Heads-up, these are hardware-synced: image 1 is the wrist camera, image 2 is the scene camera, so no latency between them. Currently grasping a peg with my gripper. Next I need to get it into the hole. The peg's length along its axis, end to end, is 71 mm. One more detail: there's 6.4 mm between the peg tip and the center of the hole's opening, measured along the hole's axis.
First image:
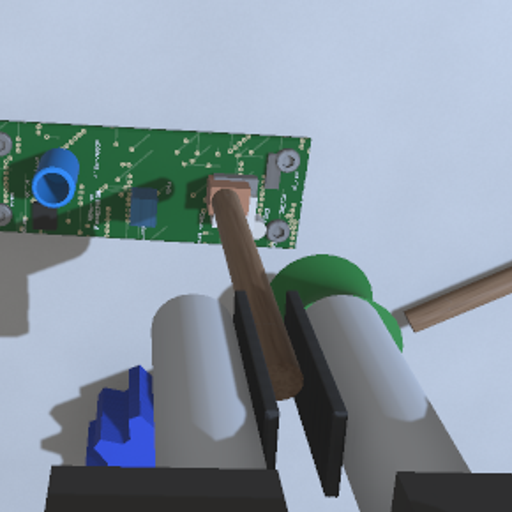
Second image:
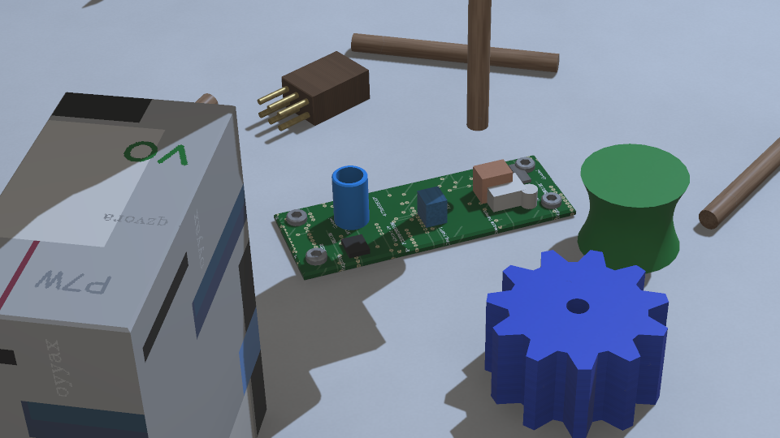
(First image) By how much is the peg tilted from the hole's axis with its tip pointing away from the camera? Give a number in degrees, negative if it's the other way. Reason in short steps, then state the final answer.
If it were straight, the peg would be seen about 22° from end-on
It's seen about 22° from end-on
Its rear end leans 22 - 22 = 0°
Answer: 0
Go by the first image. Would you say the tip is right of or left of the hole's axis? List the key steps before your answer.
Tip at [225, 201], hole at [52, 188]
Gap along the axis ≈ 6.4 mm
Pushed straight in, it lands at [222, 191]
Its miss has a component of 169.4 px right
Scale that way ≈ 4.26 px/mm
Offset = 169.4 / 4.26 = 39.8 mm
Answer: Right
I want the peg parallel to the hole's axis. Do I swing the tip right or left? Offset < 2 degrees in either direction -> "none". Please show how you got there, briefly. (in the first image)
Tip at [225, 201]
50 mm back along its center line: [258, 310]
If it were straight, that would be at [258, 310]
The difference has a component of 0.7 px right
At about 6.09 px/mm, that's 0.7 / 6.09 = 0.1 mm
Its rear end leans asin(0.1 / 50) = 0° that way
Answer: none
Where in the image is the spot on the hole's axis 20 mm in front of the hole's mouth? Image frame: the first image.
[43, 220]
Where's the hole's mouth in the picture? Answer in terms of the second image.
[349, 175]
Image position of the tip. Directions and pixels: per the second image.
[477, 124]
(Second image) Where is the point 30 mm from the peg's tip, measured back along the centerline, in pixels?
[479, 35]
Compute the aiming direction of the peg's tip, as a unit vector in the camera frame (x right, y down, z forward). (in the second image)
[0.02, 0.79, 0.61]
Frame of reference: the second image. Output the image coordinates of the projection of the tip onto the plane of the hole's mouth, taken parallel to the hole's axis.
[477, 143]
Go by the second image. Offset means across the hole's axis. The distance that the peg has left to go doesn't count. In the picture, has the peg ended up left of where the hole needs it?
No
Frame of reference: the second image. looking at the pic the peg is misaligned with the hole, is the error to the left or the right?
to the right
